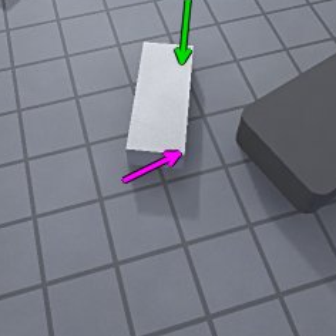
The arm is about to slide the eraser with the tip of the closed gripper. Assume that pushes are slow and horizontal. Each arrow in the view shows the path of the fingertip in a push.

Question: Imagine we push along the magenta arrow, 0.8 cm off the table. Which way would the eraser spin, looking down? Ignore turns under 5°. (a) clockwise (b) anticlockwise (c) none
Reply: b
